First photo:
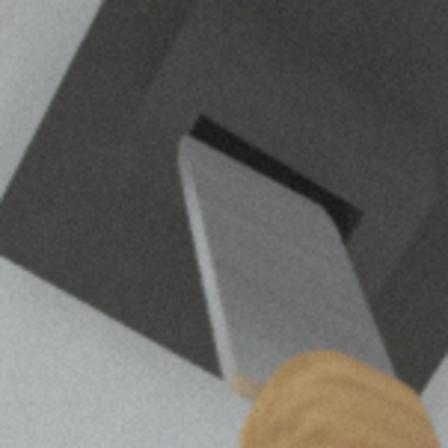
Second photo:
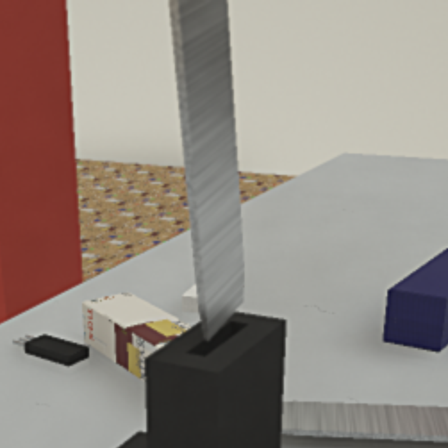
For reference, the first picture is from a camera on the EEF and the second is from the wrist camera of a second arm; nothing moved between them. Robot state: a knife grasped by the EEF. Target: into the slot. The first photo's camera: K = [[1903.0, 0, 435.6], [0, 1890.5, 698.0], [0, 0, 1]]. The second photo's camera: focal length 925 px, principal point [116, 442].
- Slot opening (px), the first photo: [274, 180]
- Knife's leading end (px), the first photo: [251, 174]
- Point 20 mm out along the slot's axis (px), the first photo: [266, 219]
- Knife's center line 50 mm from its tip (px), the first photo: [299, 328]
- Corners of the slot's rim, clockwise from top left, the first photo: [200, 113], [365, 212], [345, 245], [181, 148]
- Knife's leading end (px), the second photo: [224, 320]
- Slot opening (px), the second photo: [218, 337]
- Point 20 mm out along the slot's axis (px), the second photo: [219, 253]
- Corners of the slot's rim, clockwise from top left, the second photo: [185, 353], [231, 320], [249, 323], [204, 356]
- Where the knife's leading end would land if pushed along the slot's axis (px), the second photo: [224, 333]
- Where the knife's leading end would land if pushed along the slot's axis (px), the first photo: [253, 168]
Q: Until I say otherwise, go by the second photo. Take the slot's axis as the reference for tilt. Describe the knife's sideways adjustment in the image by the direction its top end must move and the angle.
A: Right, 4.7°
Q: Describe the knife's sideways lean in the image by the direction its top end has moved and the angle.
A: Left, 4.7°
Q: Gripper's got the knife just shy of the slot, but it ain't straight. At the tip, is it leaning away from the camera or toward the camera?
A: Away
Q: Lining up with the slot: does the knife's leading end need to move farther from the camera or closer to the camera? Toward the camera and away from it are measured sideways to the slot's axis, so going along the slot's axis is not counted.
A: Closer
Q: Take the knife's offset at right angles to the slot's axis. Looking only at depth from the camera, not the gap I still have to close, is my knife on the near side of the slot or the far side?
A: It's on the far side.
